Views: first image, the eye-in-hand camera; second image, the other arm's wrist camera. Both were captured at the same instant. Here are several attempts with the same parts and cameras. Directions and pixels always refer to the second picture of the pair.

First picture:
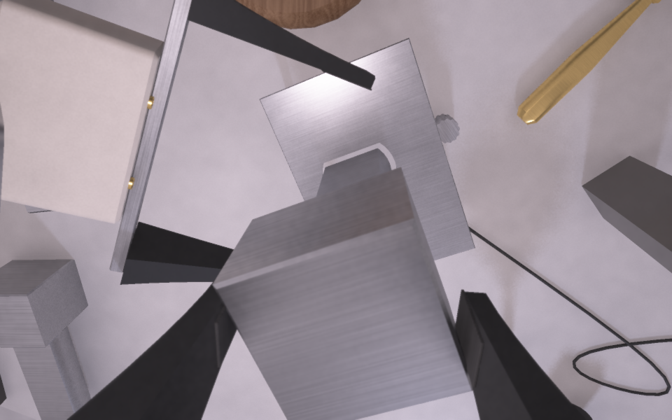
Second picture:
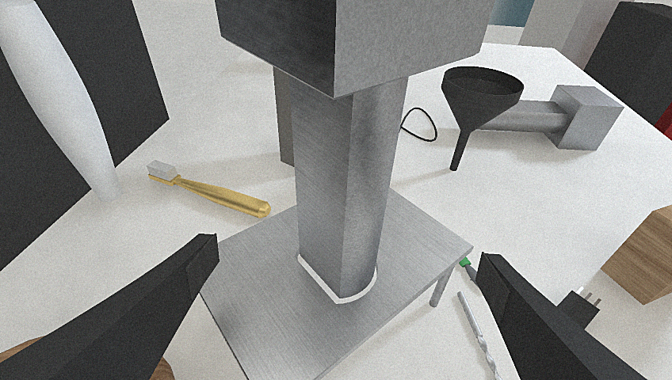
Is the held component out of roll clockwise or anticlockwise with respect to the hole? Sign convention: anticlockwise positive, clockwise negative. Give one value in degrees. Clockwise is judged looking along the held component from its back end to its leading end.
0.0
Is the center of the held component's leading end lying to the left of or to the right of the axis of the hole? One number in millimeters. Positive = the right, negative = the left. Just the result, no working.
0.4
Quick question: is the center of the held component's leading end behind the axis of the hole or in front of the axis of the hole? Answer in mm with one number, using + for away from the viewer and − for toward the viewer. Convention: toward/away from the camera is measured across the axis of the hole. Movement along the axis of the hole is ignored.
-0.5
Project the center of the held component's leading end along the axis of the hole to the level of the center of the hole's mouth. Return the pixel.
[335, 265]

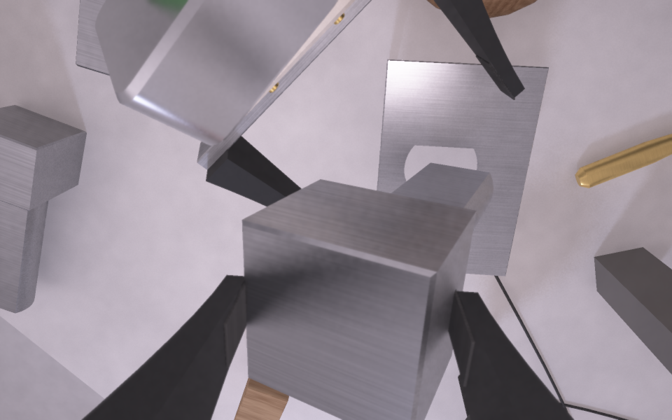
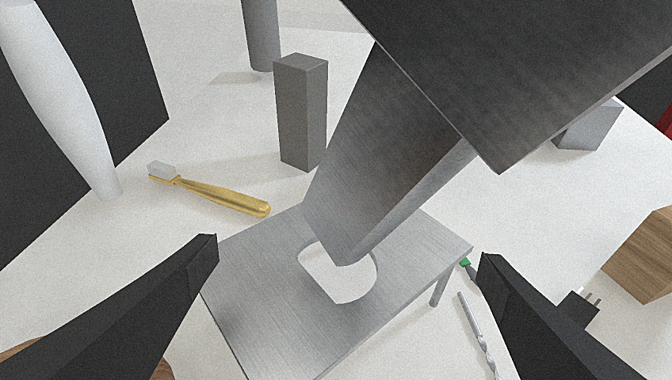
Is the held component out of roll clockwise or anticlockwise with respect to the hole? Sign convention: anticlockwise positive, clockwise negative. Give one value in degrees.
0.0
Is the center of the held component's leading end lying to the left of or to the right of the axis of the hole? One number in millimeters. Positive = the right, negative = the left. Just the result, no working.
-1.1
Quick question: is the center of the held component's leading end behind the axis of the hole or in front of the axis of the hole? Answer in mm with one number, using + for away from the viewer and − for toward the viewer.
6.1
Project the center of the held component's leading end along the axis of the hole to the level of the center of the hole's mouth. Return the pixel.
[333, 254]

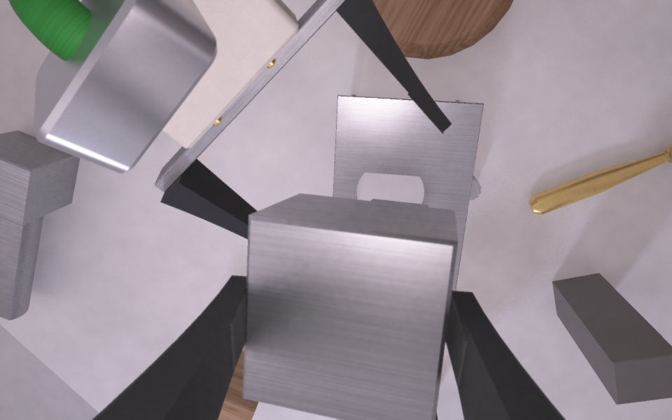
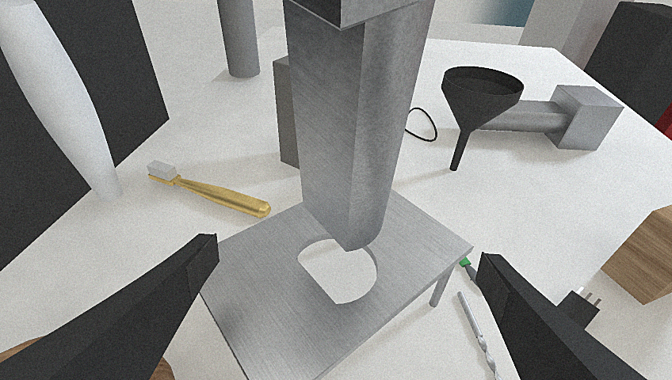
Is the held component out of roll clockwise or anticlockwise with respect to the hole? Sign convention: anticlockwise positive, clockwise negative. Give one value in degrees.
0.0
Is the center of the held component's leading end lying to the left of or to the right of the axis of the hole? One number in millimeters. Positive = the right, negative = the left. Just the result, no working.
1.6
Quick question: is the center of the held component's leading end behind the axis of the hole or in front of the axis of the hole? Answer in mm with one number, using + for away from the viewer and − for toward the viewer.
8.0
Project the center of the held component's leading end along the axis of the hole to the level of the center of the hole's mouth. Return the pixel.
[339, 251]

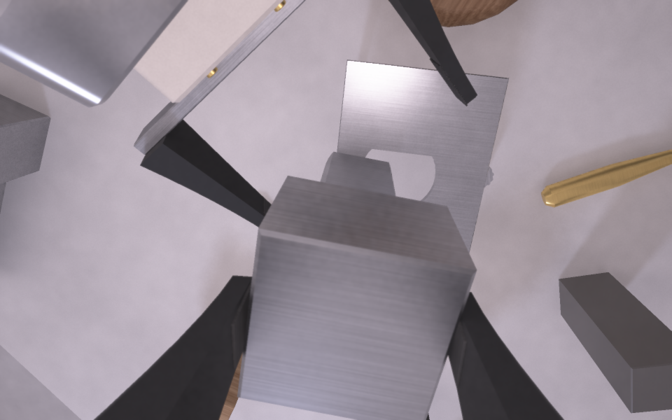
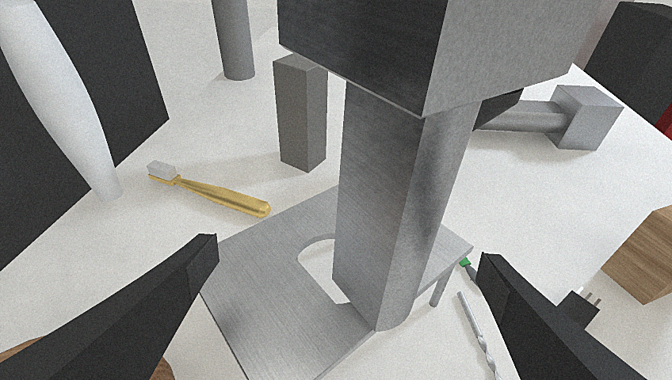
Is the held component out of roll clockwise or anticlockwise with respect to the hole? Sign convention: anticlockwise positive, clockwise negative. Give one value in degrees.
-4.3
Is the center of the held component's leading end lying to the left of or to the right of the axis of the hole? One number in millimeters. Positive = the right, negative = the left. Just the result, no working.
17.0
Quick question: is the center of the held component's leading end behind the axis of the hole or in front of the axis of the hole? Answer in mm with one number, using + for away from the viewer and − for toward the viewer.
-12.8
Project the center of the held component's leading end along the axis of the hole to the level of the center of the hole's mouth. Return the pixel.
[370, 294]

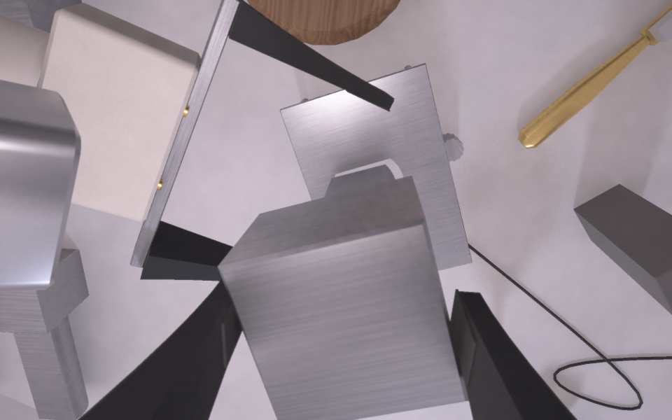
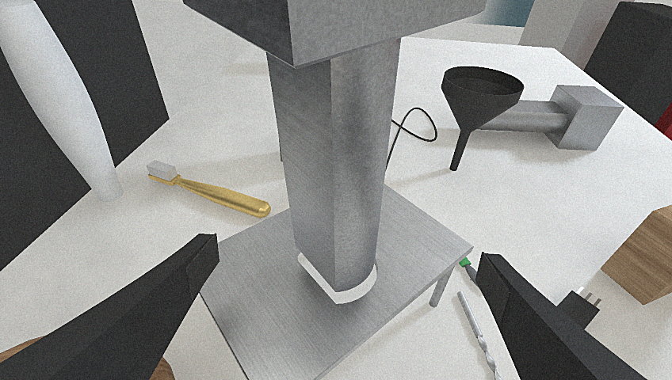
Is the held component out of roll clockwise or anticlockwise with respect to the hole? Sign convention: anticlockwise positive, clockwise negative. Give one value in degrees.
-1.4
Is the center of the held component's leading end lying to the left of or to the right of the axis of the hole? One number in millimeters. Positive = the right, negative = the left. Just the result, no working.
-0.9
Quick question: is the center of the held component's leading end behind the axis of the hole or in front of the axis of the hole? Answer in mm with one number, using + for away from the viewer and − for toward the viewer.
-3.8
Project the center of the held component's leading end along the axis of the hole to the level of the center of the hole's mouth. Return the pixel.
[332, 271]
